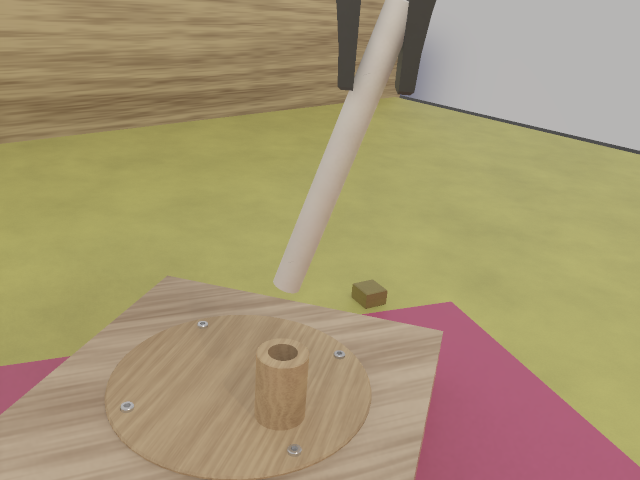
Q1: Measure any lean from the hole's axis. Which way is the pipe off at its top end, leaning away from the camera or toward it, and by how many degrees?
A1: Toward the camera, 2°
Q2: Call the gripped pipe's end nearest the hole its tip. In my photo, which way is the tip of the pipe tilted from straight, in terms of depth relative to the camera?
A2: Away from the camera
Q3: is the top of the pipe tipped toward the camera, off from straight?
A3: yes
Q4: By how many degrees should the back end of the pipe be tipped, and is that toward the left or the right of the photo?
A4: 17°, toward the left.
